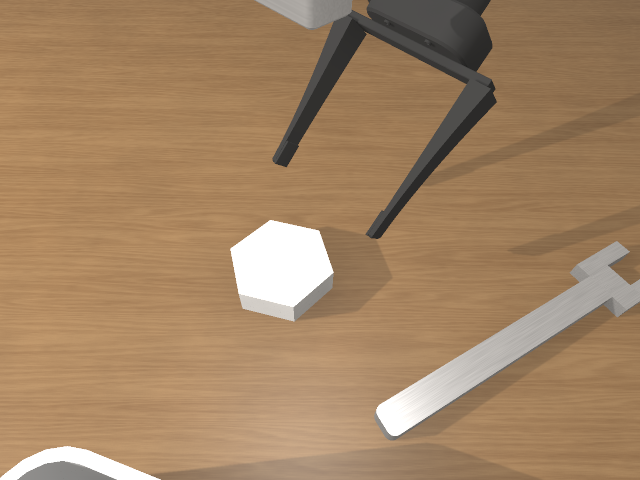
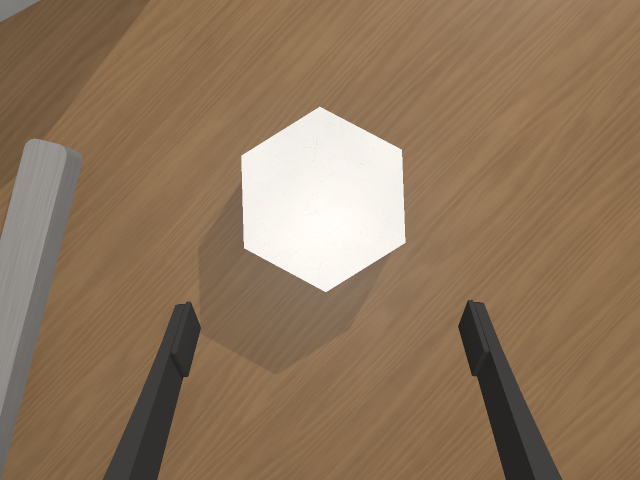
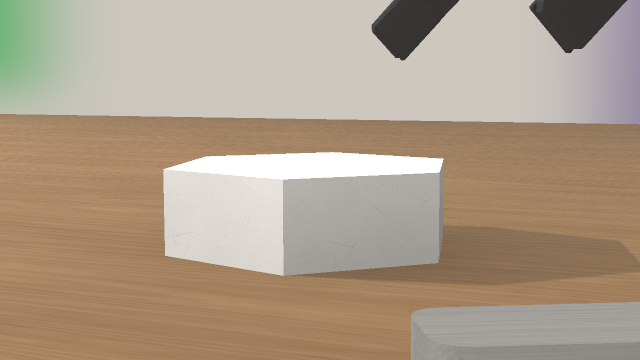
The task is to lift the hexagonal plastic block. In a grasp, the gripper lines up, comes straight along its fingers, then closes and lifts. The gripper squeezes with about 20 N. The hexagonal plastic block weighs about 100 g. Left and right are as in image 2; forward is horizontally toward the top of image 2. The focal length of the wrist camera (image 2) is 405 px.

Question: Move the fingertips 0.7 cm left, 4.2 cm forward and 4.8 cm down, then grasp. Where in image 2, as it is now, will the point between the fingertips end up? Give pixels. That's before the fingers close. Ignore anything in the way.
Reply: [314, 212]

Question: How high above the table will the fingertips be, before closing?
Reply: 1.2 cm

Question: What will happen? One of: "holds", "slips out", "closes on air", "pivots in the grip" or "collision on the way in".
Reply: holds

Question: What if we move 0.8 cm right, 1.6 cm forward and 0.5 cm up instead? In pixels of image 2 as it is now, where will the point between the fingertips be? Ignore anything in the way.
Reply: [350, 272]

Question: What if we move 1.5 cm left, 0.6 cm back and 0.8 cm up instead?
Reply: [284, 335]

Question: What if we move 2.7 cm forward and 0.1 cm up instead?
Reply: [328, 239]

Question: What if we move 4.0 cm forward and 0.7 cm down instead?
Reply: [328, 208]
